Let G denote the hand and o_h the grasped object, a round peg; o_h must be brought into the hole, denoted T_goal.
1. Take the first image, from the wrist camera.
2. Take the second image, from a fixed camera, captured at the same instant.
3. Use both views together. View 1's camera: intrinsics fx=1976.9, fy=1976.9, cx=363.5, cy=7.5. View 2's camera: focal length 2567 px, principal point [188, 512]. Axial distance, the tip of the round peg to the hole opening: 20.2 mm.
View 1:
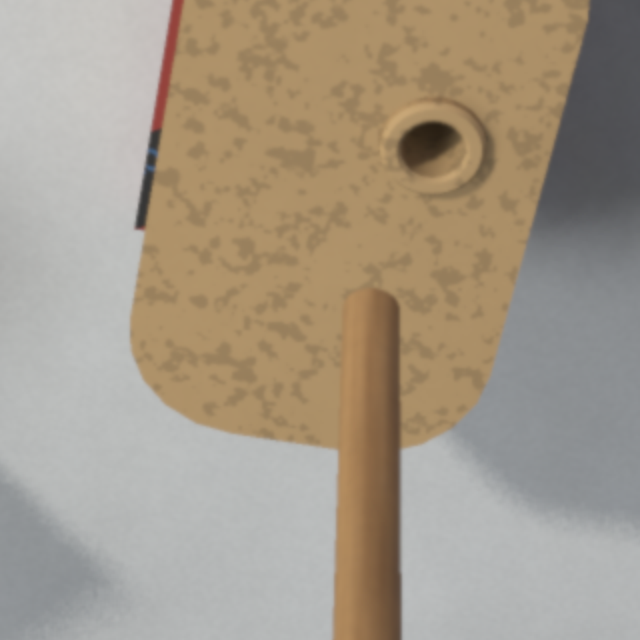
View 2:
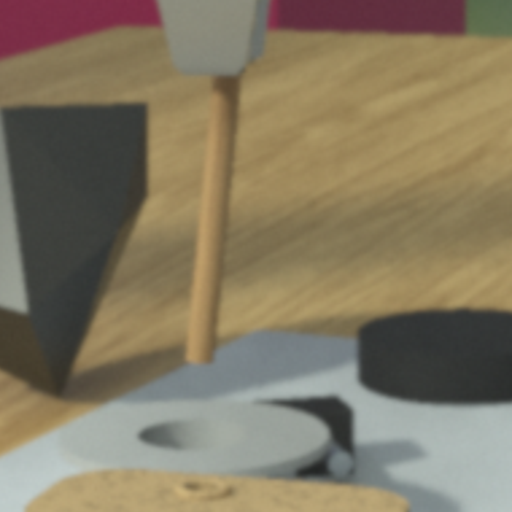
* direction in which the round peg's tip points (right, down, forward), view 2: [-0.09, 0.94, 0.32]
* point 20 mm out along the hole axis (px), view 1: [442, 299]
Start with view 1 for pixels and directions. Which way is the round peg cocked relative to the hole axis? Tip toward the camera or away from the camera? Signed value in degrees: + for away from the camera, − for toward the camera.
-7
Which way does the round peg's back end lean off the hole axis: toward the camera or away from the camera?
away
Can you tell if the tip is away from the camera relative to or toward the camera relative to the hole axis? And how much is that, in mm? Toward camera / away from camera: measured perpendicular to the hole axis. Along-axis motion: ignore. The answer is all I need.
0.5 mm away
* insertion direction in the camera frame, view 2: [0.02, 0.95, 0.30]
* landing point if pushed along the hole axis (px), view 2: [202, 494]
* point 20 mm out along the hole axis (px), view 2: [200, 353]
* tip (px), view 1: [371, 309]
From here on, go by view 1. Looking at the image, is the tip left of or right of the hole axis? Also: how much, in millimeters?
5.0 mm left
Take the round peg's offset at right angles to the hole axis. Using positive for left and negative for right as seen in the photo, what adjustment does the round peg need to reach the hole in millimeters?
-5.0 mm
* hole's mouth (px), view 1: [433, 151]
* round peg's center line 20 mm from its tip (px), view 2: [213, 223]
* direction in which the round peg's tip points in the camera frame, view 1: [0.01, -0.55, 0.84]
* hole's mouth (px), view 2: [202, 485]
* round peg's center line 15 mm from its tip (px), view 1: [369, 470]
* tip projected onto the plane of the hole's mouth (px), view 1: [370, 159]
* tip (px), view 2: [200, 360]
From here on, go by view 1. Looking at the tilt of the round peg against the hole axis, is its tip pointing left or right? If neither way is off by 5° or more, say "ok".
ok
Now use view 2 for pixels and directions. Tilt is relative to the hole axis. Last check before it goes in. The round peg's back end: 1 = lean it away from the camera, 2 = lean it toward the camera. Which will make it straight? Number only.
1
